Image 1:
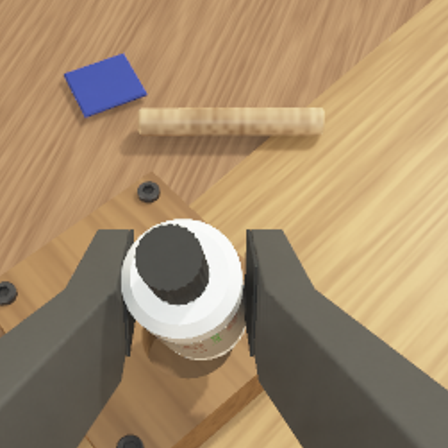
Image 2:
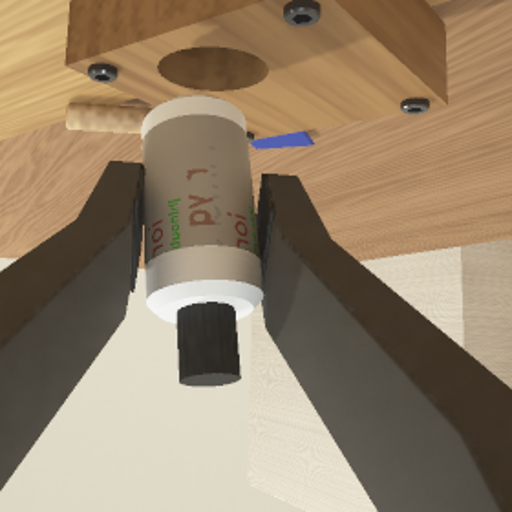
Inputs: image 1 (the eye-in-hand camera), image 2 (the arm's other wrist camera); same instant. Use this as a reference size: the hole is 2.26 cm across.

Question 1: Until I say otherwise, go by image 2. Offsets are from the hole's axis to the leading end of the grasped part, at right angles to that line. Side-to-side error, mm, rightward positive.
-3.6 mm
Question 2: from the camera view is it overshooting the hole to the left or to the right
to the left
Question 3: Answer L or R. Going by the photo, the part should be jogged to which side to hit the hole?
R
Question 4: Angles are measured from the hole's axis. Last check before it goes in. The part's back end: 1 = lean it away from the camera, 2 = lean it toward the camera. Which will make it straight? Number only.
1
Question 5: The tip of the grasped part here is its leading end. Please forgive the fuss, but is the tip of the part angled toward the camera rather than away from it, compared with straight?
No
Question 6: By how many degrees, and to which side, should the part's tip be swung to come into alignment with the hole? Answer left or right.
5 degrees, right
